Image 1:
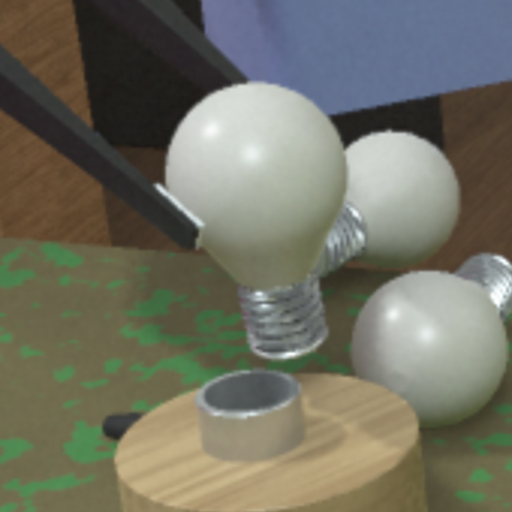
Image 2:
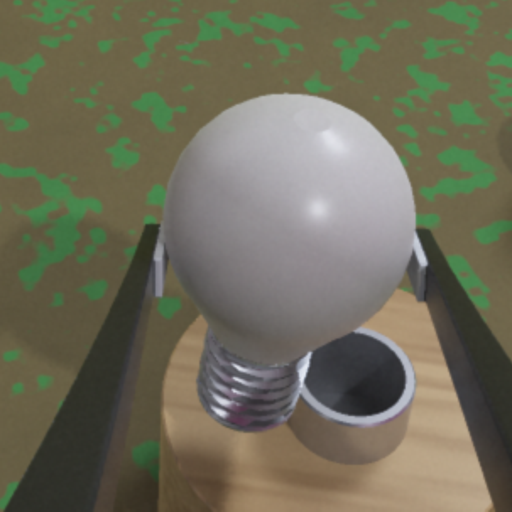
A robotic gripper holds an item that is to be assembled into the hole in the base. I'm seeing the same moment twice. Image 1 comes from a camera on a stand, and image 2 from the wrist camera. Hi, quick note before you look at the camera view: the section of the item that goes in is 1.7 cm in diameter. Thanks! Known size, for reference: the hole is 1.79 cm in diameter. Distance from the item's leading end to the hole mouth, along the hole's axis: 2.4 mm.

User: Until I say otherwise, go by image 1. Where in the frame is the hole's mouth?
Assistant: [247, 391]
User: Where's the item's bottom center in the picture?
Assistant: [288, 340]
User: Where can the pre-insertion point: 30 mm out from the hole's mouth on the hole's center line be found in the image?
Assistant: [228, 253]
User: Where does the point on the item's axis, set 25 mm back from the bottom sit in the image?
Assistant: [268, 233]
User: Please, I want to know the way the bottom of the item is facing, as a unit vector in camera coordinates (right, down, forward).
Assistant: [0.13, 0.84, 0.53]
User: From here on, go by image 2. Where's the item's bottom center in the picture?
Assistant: [246, 393]
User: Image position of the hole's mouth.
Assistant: [353, 372]
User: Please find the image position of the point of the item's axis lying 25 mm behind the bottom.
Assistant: [272, 284]
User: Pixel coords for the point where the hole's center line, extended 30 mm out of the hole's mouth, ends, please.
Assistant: [376, 246]
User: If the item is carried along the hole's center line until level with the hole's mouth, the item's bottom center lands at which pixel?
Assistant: [245, 402]
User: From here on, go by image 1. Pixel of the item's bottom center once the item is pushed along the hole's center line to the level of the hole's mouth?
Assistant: [290, 350]
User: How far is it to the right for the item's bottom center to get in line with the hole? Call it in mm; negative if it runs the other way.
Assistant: -10
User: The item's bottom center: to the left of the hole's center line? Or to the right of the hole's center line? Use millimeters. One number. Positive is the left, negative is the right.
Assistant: -10
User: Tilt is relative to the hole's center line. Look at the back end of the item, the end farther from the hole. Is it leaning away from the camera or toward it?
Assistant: Toward it
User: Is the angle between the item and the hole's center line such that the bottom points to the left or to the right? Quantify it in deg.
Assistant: Right, 3°
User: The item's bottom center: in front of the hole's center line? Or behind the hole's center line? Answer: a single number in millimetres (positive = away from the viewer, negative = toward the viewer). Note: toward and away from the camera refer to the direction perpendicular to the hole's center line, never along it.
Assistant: 17
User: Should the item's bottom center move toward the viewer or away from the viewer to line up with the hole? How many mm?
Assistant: Toward, 17 mm
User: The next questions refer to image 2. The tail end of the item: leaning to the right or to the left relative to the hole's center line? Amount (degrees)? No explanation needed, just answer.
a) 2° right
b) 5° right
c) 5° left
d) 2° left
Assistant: b
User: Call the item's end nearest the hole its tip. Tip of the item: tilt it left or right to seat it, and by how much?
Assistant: Right by 5°
